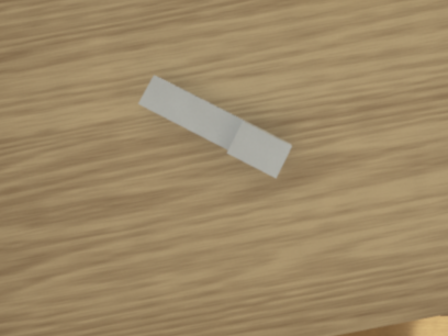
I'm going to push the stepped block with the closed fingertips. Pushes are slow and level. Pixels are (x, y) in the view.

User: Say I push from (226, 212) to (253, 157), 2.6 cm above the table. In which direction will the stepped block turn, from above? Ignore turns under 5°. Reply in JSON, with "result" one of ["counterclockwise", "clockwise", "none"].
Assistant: {"result": "counterclockwise"}
